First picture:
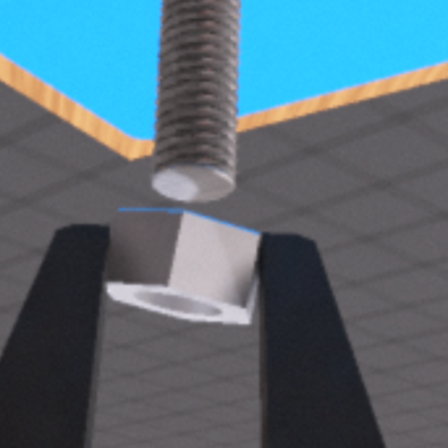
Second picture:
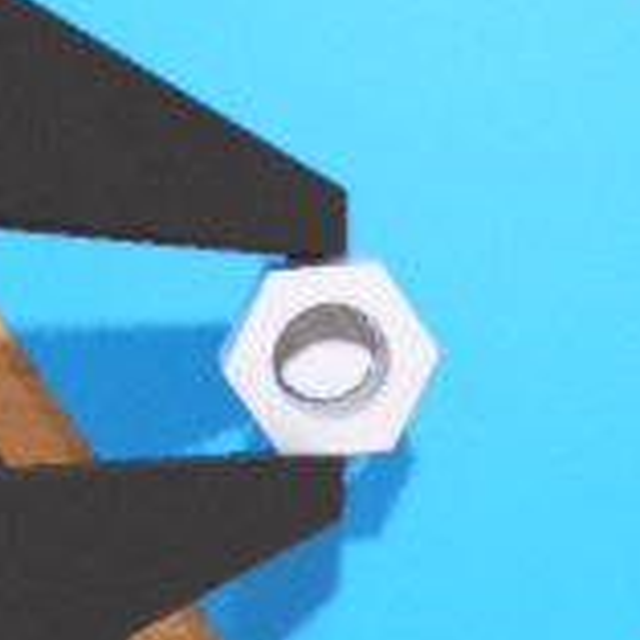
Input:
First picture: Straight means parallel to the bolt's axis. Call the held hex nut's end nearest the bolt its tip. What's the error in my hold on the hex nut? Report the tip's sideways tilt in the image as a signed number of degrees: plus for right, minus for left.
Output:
8.8°
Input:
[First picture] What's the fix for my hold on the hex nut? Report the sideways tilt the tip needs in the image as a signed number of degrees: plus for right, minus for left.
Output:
-8.8°
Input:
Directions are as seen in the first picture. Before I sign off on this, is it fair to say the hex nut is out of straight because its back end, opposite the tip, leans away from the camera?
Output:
Yes
